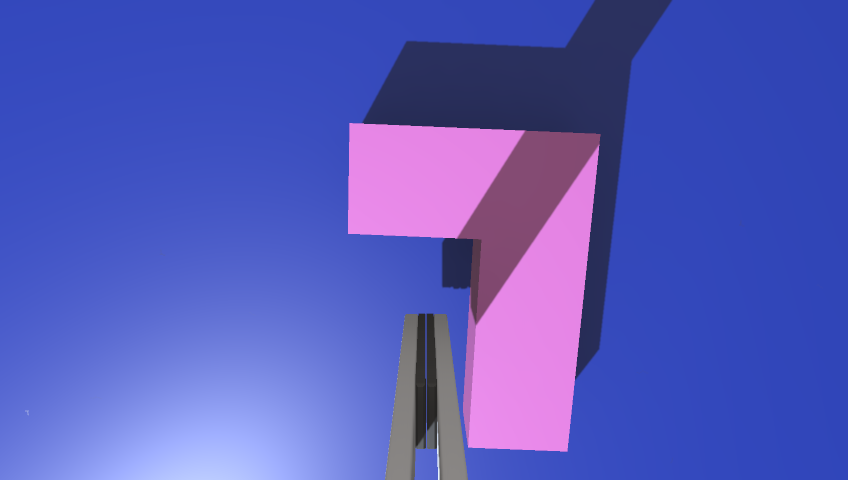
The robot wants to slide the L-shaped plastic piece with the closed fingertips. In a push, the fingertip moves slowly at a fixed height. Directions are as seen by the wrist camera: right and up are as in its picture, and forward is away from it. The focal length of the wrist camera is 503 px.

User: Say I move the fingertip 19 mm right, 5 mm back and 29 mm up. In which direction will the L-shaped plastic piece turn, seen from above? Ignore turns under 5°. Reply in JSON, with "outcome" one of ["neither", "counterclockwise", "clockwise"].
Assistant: {"outcome": "neither"}

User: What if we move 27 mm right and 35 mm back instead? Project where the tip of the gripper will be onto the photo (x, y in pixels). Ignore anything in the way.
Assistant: (560, 370)
